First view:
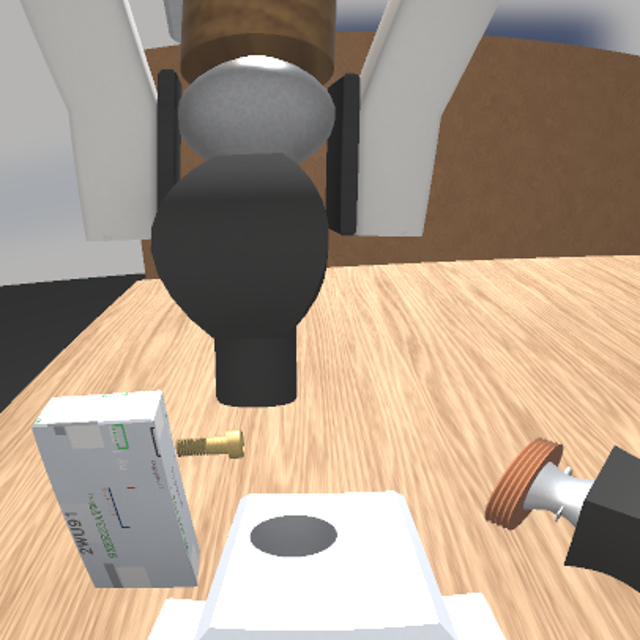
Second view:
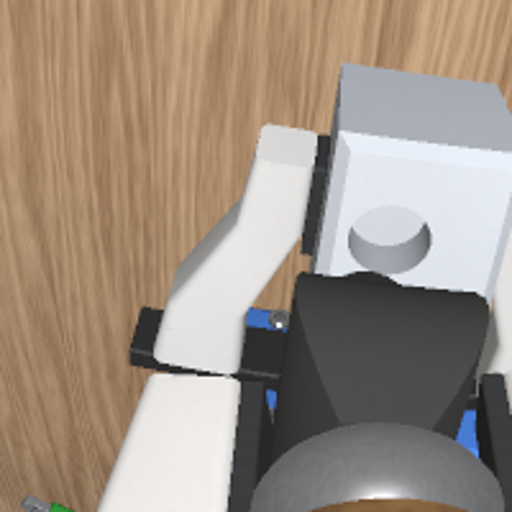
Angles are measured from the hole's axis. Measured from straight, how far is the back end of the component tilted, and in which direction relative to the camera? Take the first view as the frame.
4°, away from the camera
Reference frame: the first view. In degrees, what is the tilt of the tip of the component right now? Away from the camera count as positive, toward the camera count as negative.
-4°
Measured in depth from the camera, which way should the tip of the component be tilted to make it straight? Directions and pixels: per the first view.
Away from the camera
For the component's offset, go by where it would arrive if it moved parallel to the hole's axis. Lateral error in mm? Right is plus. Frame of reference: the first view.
-3.9 mm
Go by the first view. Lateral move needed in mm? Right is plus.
3.9 mm
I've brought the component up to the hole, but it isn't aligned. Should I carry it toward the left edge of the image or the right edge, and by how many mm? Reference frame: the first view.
The right edge, 3.9 mm
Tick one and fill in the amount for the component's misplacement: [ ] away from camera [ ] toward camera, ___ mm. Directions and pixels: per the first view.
Away from camera, 1.8 mm
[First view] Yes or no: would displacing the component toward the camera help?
Yes
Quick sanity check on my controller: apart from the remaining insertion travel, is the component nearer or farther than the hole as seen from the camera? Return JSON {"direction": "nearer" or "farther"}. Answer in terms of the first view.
{"direction": "farther"}
